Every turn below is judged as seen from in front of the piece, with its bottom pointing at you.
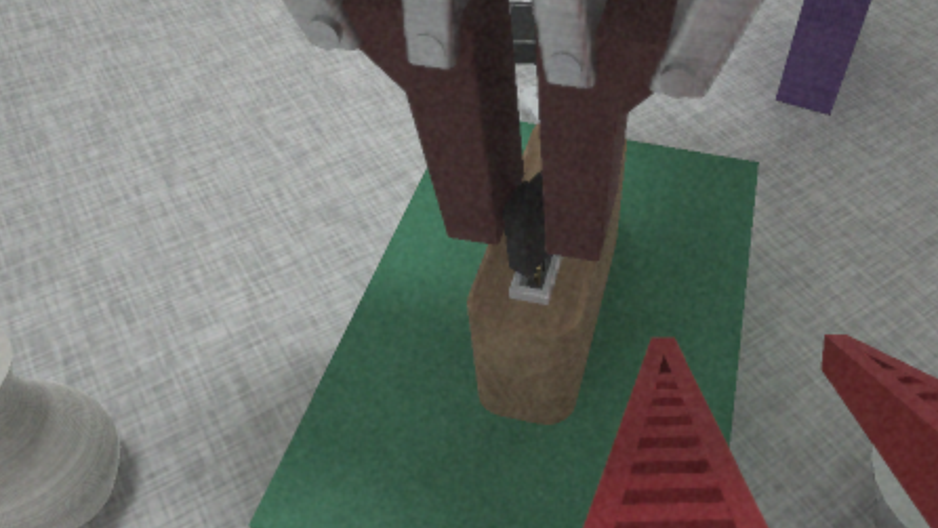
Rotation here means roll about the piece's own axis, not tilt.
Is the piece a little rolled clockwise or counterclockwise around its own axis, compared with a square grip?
counterclockwise
